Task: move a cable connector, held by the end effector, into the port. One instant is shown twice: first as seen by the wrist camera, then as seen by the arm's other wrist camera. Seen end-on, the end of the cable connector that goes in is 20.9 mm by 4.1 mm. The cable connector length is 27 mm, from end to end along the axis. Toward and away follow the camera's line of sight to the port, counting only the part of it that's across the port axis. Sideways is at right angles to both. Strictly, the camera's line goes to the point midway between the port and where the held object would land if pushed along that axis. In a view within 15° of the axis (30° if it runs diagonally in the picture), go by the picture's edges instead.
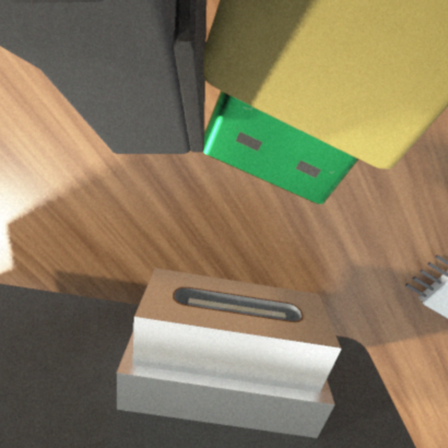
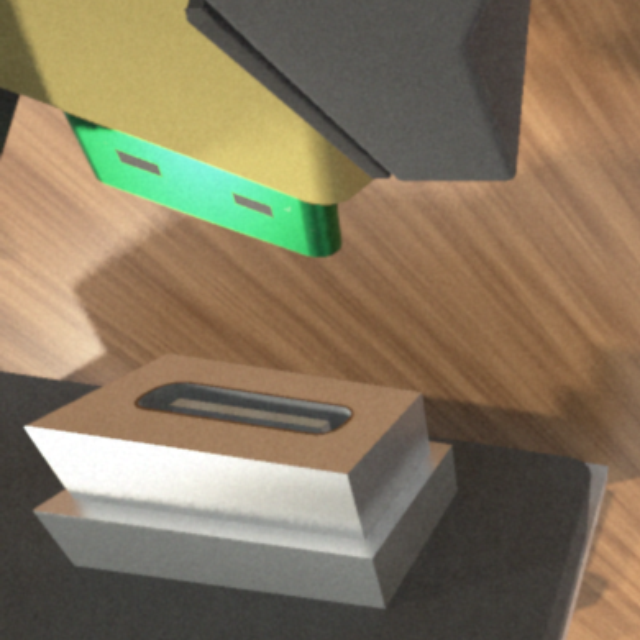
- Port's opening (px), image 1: (238, 304)
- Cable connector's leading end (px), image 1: (263, 174)
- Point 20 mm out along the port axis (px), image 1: (265, 188)
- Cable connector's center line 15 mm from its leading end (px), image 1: (324, 69)
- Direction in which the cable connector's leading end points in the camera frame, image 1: [-0.38, 0.63, 0.68]
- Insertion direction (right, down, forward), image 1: [-0.15, 0.85, 0.50]
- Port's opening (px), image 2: (247, 407)
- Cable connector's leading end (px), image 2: (227, 213)
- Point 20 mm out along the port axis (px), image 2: (182, 233)
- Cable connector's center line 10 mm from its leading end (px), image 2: (197, 116)
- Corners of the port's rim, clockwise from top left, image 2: (127, 405), (170, 380), (358, 409), (330, 435)
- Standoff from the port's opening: 20.7 mm
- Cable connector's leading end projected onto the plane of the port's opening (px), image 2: (281, 383)
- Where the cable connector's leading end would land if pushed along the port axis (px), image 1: (237, 287)
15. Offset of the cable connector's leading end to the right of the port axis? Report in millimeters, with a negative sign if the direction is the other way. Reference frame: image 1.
-0.7
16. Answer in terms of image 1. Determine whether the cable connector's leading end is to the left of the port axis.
Yes
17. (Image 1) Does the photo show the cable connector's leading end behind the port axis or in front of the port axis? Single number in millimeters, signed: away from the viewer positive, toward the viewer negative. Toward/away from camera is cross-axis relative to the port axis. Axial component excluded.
4.9
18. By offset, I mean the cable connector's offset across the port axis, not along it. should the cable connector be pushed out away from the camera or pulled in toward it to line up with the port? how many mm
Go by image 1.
pulled in toward the camera, 4.9 mm
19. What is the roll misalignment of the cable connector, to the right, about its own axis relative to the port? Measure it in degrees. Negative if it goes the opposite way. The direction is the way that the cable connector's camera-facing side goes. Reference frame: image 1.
1
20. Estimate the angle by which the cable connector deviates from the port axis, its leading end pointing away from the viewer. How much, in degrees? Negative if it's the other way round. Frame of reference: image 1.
13
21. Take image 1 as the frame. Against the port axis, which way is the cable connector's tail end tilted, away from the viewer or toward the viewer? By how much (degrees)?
13° toward
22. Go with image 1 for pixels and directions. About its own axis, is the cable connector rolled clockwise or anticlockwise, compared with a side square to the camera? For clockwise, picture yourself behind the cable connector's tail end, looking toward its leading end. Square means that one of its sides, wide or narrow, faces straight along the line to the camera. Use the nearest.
Anticlockwise
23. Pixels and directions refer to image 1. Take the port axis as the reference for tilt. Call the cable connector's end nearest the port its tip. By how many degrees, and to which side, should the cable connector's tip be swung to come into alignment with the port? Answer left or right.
17 degrees, right
